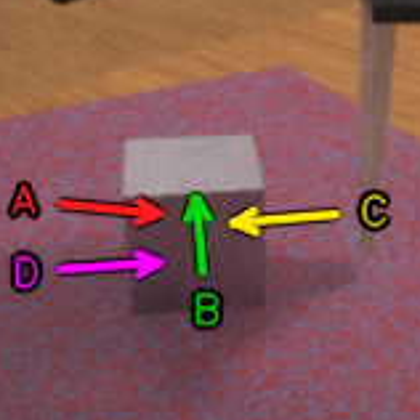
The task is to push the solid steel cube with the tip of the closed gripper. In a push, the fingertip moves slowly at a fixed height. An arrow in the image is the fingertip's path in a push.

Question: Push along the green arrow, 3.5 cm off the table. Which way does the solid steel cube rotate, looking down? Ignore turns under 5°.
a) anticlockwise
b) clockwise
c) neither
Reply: c

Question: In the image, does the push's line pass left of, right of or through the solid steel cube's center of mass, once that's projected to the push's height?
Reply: Through it

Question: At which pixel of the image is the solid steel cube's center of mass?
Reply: [194, 221]

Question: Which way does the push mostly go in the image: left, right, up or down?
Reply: up
